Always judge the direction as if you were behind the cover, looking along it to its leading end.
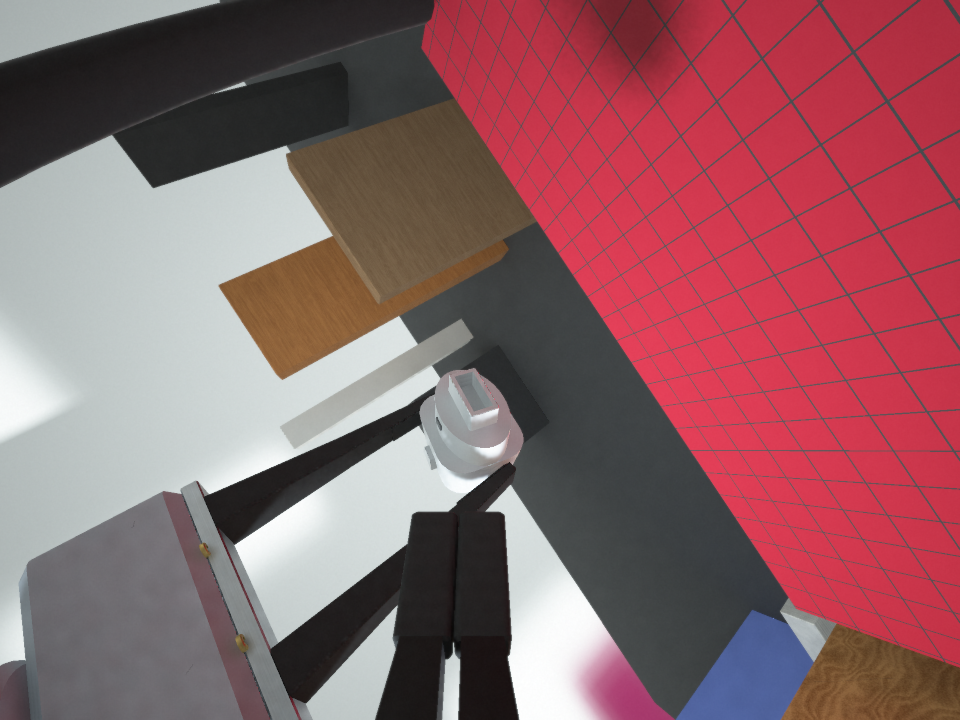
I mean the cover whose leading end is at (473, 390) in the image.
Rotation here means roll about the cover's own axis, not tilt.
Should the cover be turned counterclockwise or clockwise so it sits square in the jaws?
Clockwise
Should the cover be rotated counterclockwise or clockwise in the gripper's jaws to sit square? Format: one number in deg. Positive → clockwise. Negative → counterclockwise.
17
